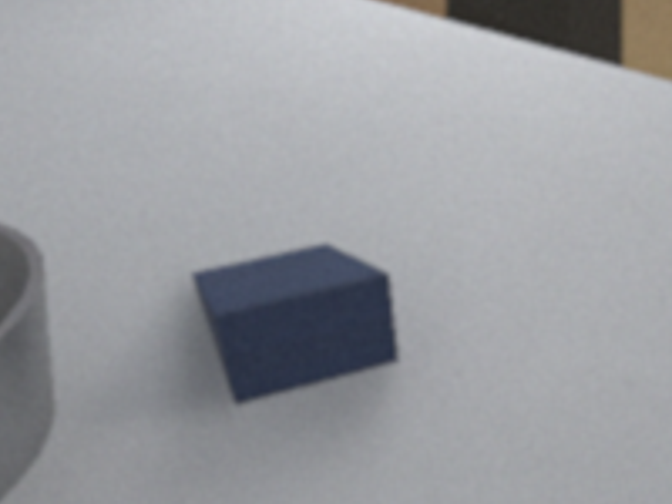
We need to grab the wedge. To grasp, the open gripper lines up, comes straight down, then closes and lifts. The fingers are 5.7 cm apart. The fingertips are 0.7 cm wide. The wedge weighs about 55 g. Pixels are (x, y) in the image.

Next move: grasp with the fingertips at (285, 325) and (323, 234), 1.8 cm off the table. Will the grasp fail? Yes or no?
Yes
